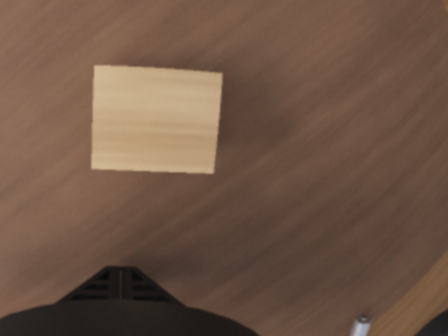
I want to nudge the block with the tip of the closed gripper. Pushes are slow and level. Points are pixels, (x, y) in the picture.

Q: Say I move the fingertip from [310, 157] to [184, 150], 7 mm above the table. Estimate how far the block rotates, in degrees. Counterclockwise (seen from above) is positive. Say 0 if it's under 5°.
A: -25
